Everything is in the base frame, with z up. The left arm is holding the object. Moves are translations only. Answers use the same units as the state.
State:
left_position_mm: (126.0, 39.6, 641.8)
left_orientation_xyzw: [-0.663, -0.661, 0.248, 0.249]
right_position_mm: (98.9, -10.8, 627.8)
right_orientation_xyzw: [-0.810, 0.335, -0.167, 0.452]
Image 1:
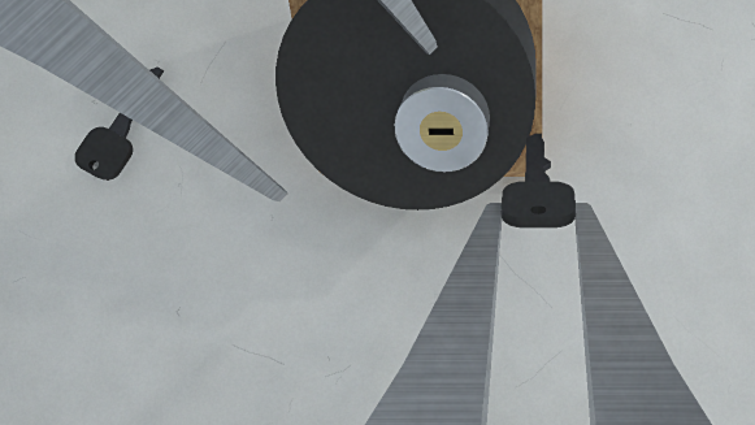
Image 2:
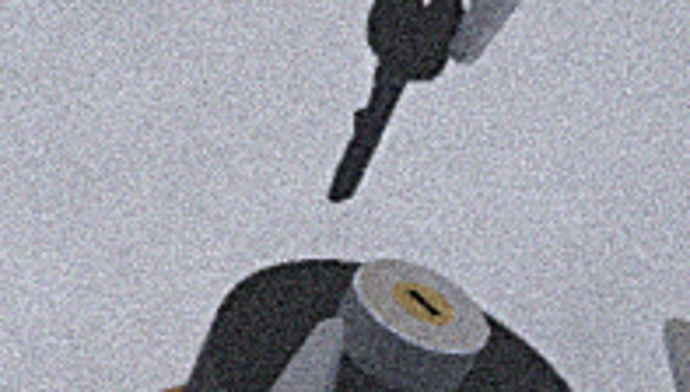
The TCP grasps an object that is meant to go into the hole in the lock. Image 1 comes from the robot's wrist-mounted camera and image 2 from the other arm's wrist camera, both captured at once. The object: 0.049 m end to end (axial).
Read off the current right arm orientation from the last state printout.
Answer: [-0.810, 0.335, -0.167, 0.452]
